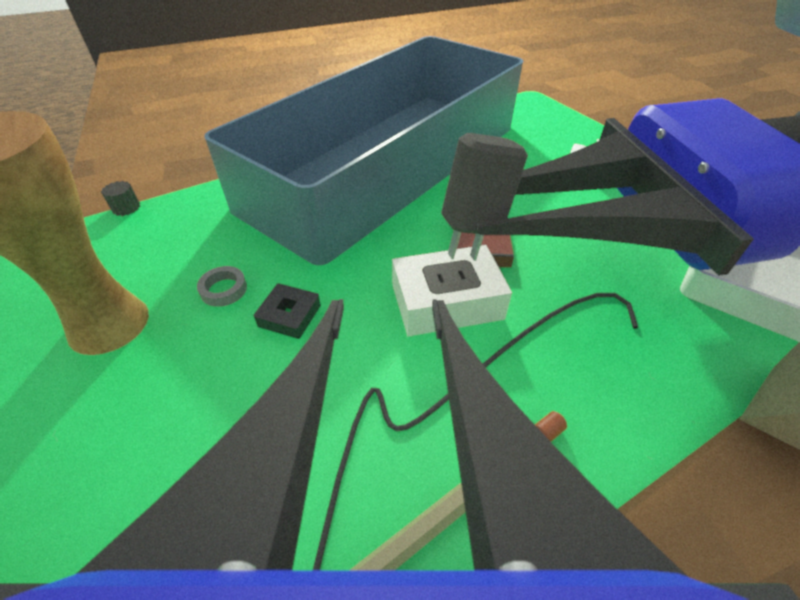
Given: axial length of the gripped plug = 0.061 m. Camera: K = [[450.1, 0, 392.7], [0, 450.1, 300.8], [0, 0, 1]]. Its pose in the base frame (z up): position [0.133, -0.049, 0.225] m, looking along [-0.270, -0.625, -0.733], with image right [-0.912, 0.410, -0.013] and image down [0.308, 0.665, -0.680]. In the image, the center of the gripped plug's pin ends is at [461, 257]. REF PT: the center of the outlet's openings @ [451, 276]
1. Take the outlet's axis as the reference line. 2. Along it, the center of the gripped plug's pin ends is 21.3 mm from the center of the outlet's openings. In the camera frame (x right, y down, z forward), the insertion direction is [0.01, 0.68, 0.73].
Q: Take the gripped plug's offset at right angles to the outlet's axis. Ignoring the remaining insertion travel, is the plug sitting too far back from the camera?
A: No.
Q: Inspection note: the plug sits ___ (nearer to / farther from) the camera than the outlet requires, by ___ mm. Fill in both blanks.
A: Nearer to, 7.2 mm
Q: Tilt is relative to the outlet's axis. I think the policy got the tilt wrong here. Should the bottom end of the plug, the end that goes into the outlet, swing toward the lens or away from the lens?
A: away
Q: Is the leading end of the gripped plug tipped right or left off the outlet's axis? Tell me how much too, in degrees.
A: Left, 8°
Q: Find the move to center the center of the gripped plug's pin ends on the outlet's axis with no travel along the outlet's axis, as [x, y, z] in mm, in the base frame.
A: [-0.4, -8.4, 0.0]
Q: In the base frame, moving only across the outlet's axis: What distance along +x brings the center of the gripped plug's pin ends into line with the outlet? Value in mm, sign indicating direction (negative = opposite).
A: -0.4
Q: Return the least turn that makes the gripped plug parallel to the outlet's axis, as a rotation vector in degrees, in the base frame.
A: [-10, 16, 0]
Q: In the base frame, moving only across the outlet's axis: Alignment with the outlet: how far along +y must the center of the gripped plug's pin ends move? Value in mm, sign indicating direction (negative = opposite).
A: -8.4
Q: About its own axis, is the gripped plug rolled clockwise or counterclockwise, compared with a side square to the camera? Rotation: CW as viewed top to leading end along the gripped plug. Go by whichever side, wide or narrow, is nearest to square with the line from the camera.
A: Counterclockwise
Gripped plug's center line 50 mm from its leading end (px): [488, 163]
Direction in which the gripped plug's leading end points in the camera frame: [-0.17, 0.84, 0.52]
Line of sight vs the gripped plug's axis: 66°
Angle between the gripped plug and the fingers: 77°
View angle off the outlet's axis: 46°
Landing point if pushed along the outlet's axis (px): [457, 286]
